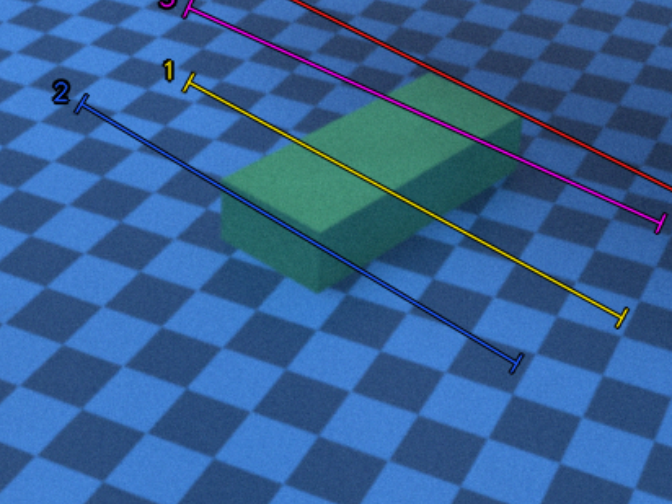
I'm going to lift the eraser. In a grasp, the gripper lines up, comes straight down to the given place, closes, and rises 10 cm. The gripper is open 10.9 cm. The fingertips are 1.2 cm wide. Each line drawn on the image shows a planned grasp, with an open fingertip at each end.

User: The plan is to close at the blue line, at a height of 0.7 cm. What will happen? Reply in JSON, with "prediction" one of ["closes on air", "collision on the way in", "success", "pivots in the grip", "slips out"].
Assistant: {"prediction": "success"}
